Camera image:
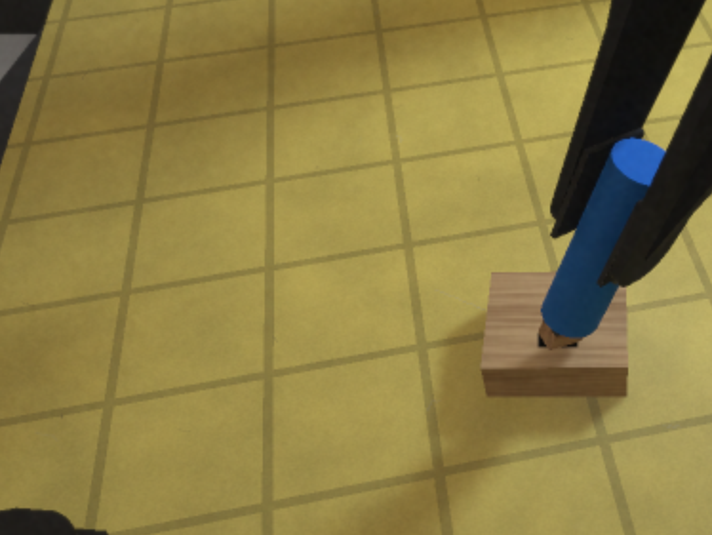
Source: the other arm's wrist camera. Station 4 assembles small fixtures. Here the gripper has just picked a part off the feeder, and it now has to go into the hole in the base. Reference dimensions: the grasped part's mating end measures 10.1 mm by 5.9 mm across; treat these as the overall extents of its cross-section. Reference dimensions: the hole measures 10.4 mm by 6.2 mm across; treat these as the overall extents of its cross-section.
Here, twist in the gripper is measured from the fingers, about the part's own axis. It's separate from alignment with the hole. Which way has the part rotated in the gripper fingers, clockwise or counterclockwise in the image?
Clockwise
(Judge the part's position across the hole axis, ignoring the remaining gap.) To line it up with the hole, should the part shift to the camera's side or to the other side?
the other side
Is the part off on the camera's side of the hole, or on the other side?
the camera's side
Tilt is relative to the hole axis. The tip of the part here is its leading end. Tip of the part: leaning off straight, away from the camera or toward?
Away
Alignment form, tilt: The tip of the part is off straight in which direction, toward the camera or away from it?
The tip is off straight by 3° away from the camera.
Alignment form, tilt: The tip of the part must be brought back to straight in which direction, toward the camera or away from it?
The tip must be brought back 3° toward the camera.
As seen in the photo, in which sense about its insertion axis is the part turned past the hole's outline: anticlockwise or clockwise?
anticlockwise
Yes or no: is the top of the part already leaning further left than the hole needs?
no
